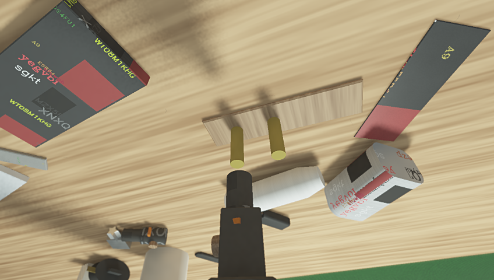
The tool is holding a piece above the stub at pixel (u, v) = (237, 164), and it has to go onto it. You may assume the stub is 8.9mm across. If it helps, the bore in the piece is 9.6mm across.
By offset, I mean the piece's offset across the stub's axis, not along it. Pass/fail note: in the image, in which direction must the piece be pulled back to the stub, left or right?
Left

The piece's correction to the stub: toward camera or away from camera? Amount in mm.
Away from camera, 13 mm.

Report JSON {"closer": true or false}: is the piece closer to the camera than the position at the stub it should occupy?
{"closer": true}

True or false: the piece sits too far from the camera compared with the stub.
False
